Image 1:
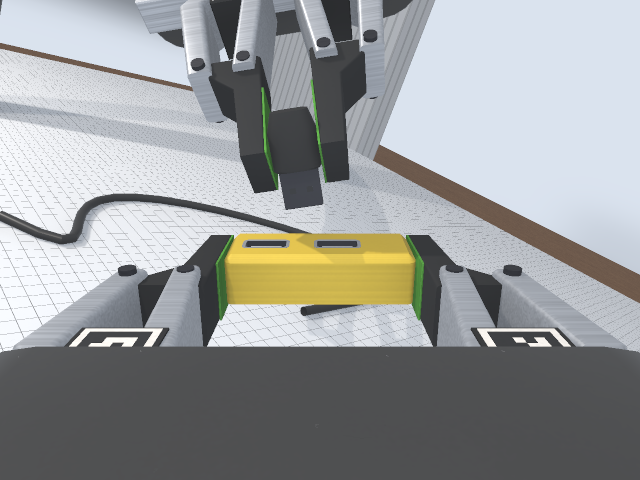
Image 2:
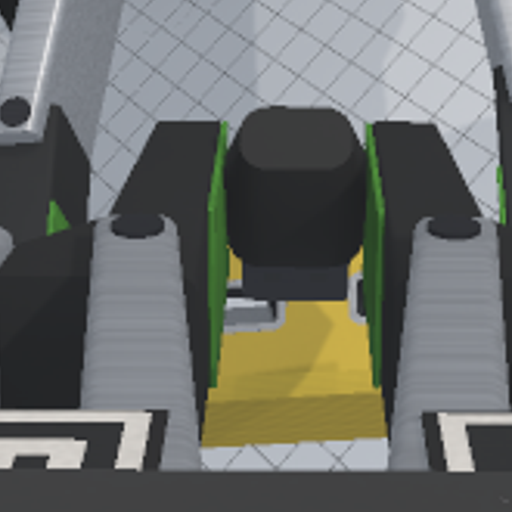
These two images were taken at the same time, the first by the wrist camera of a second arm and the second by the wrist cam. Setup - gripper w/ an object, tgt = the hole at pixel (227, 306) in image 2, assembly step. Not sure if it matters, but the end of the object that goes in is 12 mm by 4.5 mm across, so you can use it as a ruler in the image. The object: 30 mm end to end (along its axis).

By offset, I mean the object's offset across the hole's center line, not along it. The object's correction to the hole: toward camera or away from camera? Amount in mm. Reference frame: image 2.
Away from camera, 6.9 mm.
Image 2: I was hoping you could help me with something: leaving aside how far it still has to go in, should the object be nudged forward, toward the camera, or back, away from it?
back
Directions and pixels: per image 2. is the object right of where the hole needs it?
yes
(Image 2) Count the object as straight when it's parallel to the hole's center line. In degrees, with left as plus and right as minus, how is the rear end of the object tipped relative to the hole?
-8.5°
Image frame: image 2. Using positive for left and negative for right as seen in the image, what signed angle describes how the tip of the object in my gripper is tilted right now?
8.5°
